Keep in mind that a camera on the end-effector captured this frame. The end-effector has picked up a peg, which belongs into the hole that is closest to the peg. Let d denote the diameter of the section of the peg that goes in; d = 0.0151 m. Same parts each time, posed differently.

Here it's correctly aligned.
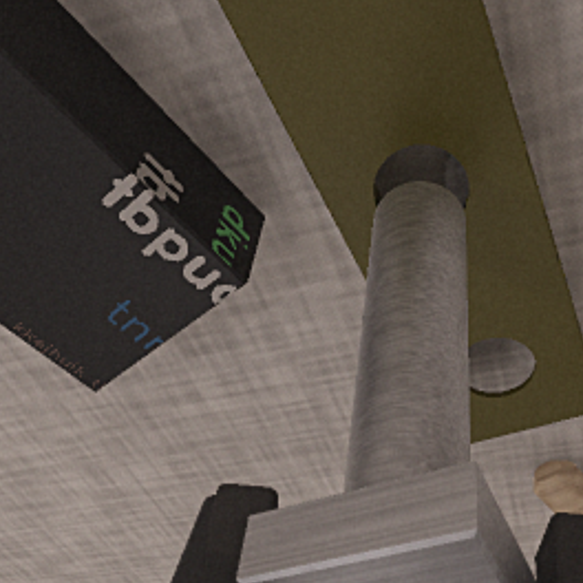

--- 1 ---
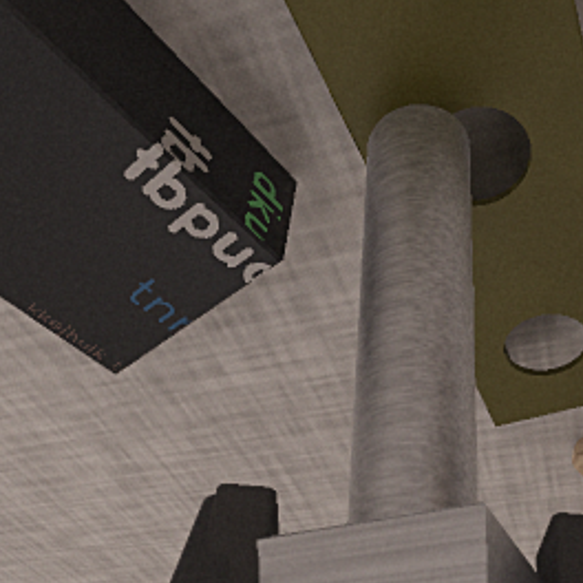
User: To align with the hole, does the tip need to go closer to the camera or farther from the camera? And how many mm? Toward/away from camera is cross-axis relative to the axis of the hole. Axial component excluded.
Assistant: Farther, 4 mm

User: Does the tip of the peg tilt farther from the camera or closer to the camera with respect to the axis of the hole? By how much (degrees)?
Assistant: Closer, 8 degrees

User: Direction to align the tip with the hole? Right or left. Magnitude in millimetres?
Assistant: Right, 9 mm

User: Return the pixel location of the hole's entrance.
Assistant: (477, 159)

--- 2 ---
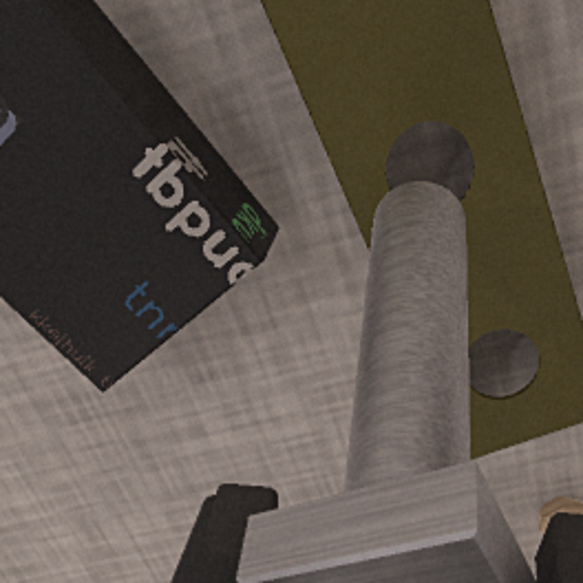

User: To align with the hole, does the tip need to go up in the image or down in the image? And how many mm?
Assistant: Up, 3 mm

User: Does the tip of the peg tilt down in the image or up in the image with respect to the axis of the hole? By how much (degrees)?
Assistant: Up, 16 degrees

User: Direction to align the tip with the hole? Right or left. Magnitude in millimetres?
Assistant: Right, 2 mm

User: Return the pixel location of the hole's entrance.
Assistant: (429, 170)

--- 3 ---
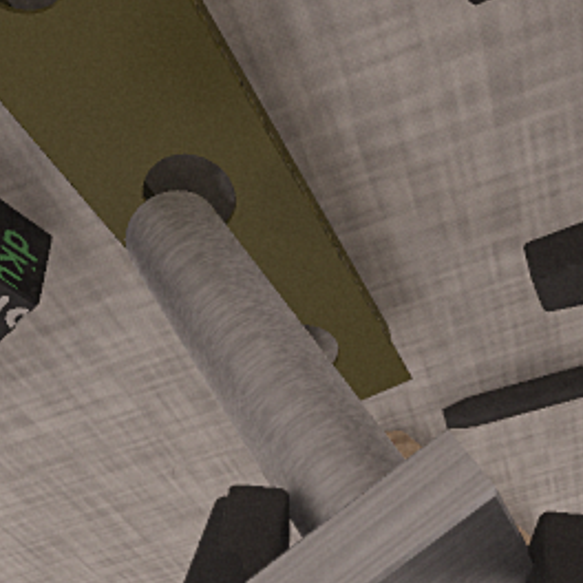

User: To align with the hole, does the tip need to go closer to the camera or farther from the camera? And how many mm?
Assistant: Farther, 7 mm

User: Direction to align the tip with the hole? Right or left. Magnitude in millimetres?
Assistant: Right, 2 mm

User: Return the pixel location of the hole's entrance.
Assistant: (189, 198)

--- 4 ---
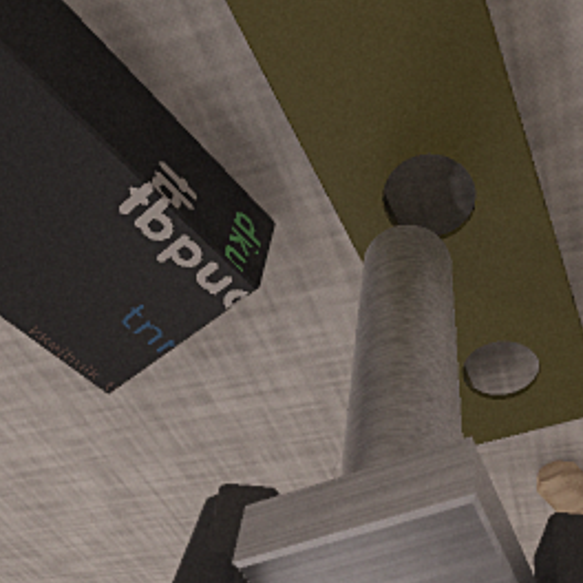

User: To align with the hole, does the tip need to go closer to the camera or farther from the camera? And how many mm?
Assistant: Closer, 5 mm

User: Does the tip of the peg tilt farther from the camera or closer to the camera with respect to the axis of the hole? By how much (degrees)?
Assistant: Farther, 8 degrees

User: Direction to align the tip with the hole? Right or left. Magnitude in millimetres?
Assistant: Right, 3 mm

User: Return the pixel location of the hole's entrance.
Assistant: (429, 199)
